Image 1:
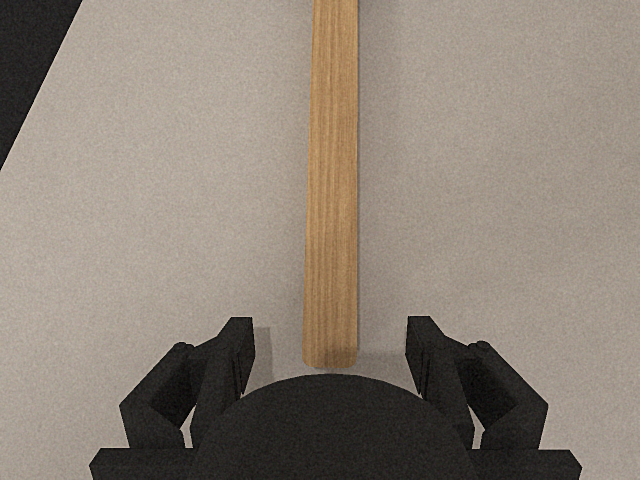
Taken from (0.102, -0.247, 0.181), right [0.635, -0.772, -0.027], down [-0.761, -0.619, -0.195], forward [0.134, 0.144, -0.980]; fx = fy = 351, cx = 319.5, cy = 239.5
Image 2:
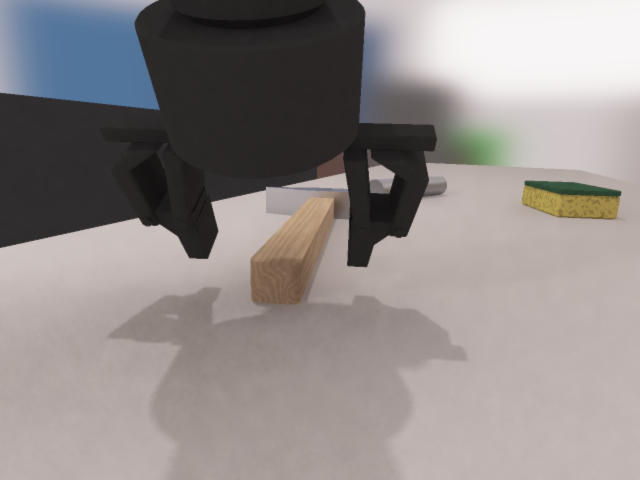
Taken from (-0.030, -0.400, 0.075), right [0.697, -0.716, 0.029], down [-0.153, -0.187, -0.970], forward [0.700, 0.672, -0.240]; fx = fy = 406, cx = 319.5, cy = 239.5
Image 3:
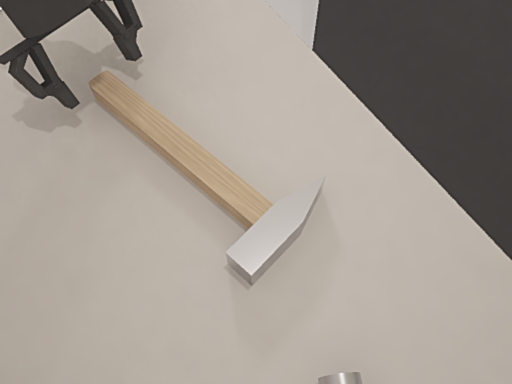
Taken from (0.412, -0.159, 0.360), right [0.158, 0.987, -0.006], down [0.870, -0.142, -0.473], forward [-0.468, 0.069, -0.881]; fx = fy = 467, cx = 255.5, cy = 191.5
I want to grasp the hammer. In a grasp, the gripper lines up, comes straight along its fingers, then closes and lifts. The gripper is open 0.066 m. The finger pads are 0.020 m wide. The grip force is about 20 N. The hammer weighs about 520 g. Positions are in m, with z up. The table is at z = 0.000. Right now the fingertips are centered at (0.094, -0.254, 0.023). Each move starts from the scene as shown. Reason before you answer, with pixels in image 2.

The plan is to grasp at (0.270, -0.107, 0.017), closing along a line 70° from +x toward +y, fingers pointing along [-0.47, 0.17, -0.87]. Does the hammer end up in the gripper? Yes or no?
Open fingertips: (305, 193) and (332, 202)
Their height above the table: 0.017 m
Way in: a finger hits the hammer at (351, 192).
Answer: No

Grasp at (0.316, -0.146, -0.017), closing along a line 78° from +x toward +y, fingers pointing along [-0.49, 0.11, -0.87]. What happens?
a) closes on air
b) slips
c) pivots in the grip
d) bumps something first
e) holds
Open fingertips: (354, 224) and (394, 236)
Their height above the table: -0.017 m
Way in: a finger hits the table at (364, 207).
Answer: d

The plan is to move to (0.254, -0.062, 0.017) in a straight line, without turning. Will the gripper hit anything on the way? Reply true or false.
Path of the gripper's tip: (279, 248) to (277, 193)
Height above the table: 0.023 m to 0.017 m
After 0.101 m, a finger hits the hammer at (323, 218).
Answer: true
